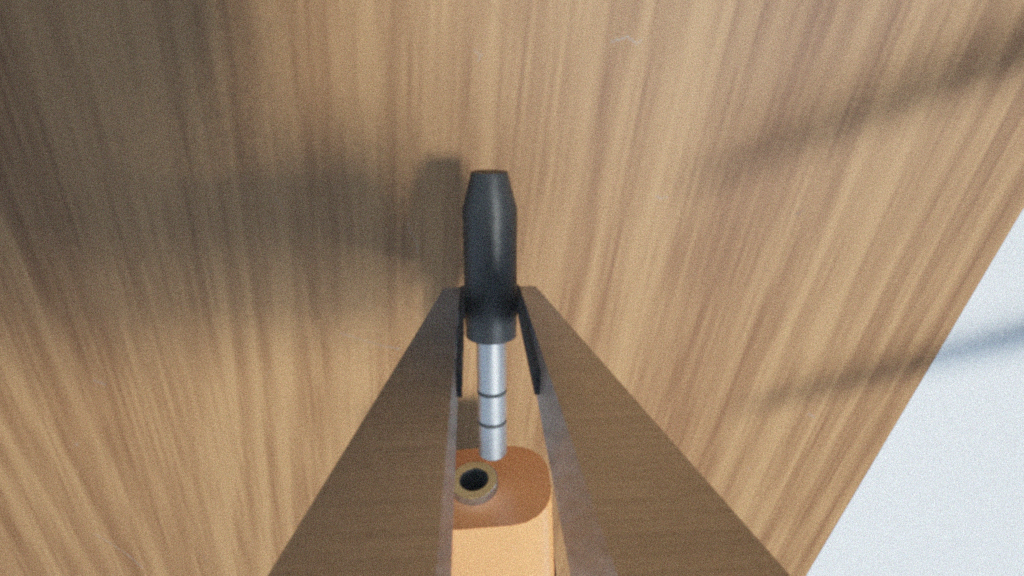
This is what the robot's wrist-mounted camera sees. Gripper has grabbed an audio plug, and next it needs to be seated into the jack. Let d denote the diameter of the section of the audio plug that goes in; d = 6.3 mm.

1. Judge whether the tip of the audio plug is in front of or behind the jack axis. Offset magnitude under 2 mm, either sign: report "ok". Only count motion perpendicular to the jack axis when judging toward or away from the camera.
Behind

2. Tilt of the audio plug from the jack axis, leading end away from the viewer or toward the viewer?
Toward

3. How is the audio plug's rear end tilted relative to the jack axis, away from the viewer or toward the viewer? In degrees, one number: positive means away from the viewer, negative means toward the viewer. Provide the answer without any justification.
10

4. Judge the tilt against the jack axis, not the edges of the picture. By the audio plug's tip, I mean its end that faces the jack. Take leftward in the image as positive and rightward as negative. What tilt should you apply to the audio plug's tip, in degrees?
-5°

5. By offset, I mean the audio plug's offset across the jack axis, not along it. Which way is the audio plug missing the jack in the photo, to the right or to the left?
It's missing it to the right.

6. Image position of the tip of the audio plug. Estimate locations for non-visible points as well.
(492, 455)

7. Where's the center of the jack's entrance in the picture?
(473, 479)

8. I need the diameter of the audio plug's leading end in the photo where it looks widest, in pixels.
19

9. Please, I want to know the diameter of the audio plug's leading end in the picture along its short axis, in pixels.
12

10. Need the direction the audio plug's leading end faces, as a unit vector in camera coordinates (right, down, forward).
[0.00, 0.94, 0.34]

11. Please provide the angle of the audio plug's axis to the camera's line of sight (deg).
54

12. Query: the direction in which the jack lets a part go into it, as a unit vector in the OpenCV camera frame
[0.06, 0.86, 0.50]

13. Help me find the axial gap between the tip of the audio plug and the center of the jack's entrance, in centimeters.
0.34

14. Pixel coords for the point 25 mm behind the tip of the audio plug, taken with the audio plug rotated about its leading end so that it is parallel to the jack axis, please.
(483, 367)

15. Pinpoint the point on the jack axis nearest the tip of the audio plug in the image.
(472, 468)

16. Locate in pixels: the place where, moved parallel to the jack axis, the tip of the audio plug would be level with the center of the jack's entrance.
(493, 465)
